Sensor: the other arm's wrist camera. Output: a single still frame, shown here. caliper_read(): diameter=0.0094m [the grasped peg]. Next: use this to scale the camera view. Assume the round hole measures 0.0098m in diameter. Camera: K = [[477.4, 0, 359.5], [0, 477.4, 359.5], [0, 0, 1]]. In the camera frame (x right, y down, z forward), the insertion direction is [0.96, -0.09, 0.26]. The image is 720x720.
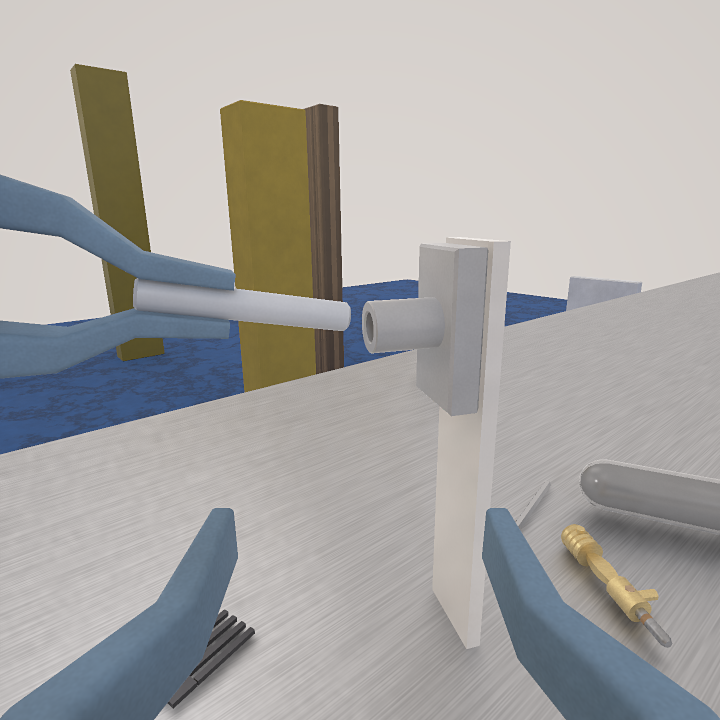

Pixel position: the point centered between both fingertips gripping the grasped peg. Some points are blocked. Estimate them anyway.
(229, 303)

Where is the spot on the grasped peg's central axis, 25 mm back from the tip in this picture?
(270, 308)

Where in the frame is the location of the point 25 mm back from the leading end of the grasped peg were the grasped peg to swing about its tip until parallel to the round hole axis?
(269, 322)

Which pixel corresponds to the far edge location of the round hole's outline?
(364, 327)

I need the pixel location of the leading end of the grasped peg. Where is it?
(347, 317)

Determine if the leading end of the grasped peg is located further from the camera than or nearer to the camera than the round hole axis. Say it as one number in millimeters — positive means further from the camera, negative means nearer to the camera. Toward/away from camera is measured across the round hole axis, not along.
1.4

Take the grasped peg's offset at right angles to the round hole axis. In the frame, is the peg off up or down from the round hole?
up

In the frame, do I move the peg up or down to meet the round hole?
down

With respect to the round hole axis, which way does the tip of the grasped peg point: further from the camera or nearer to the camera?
Further

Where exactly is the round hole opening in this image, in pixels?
(368, 327)

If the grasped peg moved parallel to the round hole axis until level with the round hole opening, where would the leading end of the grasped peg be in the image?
(366, 315)

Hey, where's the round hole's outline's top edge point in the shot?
(367, 312)

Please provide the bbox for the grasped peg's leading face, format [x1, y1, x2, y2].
[343, 305, 351, 328]

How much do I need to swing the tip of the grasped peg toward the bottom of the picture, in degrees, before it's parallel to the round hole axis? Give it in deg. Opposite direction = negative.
-9.6

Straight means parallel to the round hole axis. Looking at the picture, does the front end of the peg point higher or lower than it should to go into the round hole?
lower

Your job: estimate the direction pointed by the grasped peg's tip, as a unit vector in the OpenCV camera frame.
[0.92, 0.07, 0.38]
